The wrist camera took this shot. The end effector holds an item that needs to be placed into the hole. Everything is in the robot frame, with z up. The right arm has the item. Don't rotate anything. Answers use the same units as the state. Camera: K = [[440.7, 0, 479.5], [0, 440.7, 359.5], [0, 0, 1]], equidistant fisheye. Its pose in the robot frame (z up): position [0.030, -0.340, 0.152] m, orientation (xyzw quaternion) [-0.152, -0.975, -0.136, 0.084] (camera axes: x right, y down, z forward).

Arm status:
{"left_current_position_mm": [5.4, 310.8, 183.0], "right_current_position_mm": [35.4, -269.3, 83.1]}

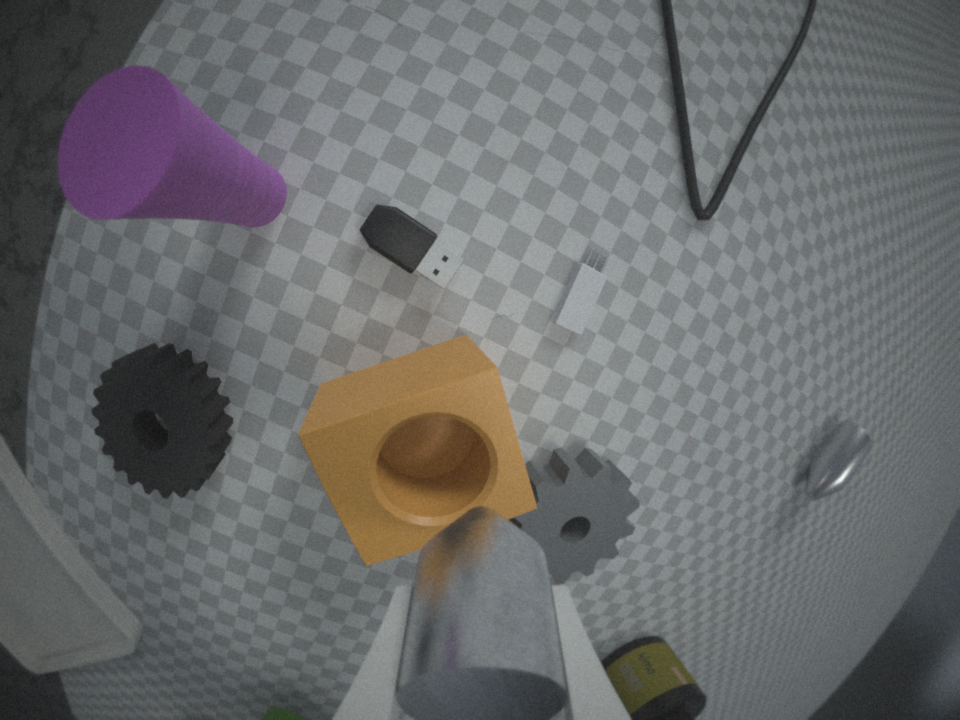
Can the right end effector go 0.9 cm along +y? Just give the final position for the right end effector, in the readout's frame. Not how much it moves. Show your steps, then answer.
Now at [35.4, -269.3, 83.1]
Move by [0.0, 9.0, 0.0]
x: 35.4 + 0.0 = 35.4
y: -269.3 + 9.0 = -260.3
z: 83.1 + 0.0 = 83.1
=> [35.4, -260.3, 83.1]

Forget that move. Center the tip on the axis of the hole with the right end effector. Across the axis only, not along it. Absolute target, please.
[43.0, -280.5, 83.1]
